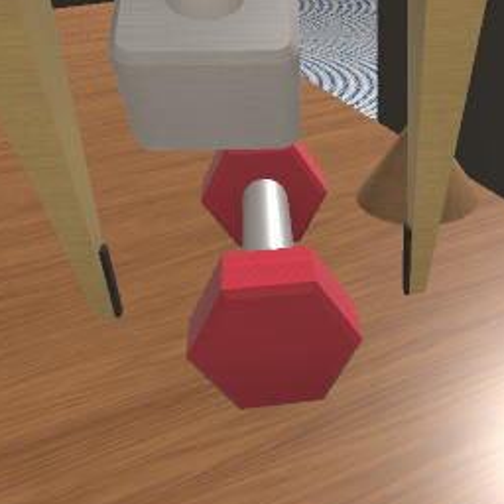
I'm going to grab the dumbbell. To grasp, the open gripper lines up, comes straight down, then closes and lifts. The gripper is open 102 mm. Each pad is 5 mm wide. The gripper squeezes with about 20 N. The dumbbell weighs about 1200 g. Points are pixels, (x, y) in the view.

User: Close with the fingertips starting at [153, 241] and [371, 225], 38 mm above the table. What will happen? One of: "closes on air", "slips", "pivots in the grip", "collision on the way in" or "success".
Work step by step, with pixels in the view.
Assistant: Way in: clear.
The fingers overlap it by 4 mm from their tips.
They meet a corner or a slope.
That's too steep for friction to hold.
Answer: slips
